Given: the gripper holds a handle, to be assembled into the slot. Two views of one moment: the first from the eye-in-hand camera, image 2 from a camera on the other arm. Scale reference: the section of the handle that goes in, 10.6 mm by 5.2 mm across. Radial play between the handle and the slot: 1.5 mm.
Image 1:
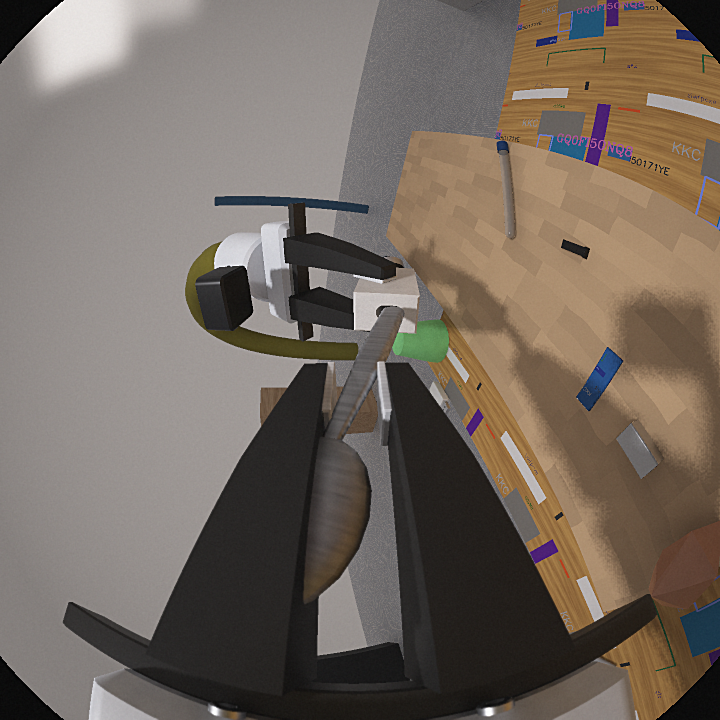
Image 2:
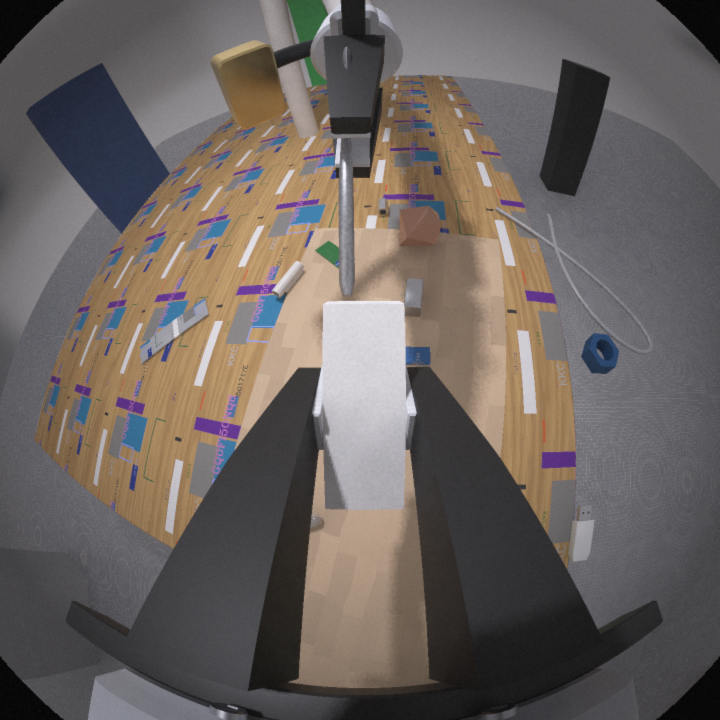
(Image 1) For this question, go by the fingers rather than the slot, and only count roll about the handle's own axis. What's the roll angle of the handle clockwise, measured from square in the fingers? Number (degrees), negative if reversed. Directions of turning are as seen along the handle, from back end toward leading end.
-4
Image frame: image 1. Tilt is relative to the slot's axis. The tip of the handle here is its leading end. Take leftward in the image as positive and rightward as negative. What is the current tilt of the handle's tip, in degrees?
-9°
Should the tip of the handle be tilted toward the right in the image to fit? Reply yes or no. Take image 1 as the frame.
no
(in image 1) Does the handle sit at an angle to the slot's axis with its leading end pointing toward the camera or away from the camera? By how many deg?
1 degree away
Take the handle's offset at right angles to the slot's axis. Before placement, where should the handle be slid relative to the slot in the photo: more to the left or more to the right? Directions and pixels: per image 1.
It should be slid more to the left.
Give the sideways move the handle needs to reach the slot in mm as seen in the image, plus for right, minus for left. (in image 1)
-2.6 mm
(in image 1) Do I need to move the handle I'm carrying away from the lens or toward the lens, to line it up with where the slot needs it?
I need to move it away from the lens.
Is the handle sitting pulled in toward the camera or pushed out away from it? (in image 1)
Pulled in toward the camera, 5.0 mm.
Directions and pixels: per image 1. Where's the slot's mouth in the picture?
x=389, y=313
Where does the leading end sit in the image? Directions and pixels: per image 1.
x=394, y=309
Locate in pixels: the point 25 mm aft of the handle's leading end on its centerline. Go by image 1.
x=384, y=332
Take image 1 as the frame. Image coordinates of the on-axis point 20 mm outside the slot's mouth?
x=388, y=330
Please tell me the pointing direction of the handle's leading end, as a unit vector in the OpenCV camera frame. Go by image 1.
[0.27, -0.50, 0.82]
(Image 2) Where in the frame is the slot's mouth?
x=361, y=314
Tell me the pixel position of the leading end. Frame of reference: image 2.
x=347, y=295
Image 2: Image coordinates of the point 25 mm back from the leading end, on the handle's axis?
x=346, y=225
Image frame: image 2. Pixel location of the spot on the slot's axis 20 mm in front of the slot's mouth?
x=361, y=257
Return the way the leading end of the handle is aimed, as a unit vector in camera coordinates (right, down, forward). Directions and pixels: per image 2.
[0.02, 1.00, 0.10]
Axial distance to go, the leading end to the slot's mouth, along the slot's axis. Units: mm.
7.3 mm
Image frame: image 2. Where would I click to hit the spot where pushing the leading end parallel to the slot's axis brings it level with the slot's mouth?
x=347, y=316
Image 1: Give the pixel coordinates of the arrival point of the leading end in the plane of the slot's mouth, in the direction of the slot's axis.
x=395, y=304
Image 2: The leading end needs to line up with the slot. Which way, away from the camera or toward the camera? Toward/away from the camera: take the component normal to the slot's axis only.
Toward
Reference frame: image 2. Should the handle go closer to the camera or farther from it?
Closer
